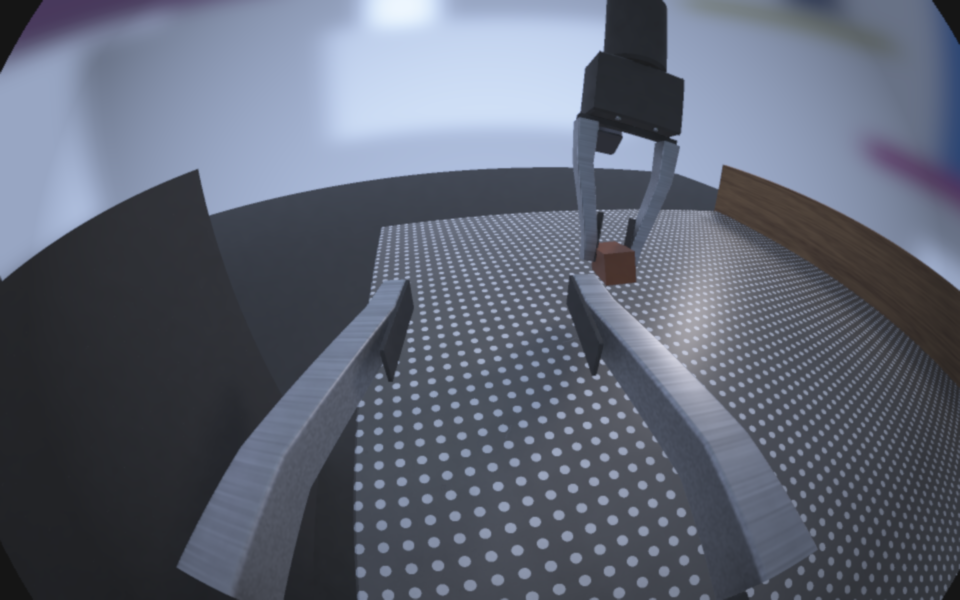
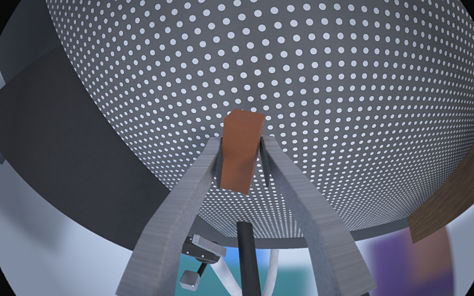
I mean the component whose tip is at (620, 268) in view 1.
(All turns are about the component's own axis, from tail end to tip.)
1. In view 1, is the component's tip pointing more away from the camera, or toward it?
Toward
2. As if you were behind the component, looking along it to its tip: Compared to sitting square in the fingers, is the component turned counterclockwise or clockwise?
Clockwise
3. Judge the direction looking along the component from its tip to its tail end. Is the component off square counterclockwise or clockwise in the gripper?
Counterclockwise
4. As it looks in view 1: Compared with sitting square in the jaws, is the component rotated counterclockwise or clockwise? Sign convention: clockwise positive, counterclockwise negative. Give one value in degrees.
-16
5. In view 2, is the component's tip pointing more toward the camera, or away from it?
Away
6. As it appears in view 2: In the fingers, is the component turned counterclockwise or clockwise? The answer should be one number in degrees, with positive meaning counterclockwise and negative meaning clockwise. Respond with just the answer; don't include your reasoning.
-16
